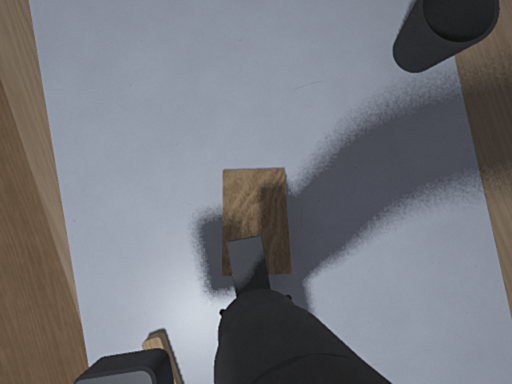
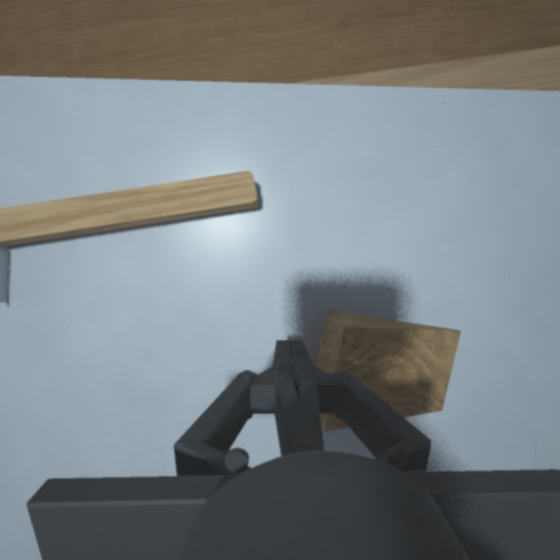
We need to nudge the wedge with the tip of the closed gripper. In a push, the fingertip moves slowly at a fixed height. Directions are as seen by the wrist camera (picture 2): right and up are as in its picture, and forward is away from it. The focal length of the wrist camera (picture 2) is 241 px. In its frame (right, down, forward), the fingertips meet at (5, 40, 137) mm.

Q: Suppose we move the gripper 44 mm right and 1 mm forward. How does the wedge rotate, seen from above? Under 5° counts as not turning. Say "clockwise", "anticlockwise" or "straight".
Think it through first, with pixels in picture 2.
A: The push goes from (289, 351) to (365, 350).
In picture 2, it goes mostly right.
The center of mass is at (374, 366). Projected to the push's height, it's at (386, 380).
The push's line passes above the center of mass.
Pushing right, above the center of mass, turns it clockwise.
Answer: clockwise

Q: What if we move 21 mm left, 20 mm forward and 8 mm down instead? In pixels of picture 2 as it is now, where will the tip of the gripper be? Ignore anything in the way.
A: (256, 353)
